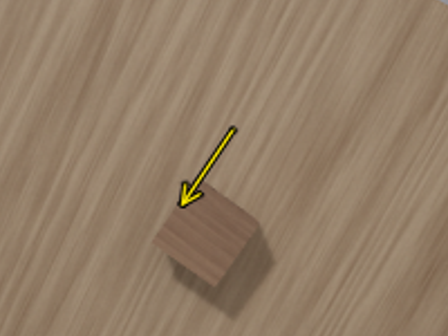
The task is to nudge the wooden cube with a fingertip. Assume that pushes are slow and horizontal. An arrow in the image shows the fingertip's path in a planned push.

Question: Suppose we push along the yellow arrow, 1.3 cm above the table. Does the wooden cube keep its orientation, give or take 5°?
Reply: No
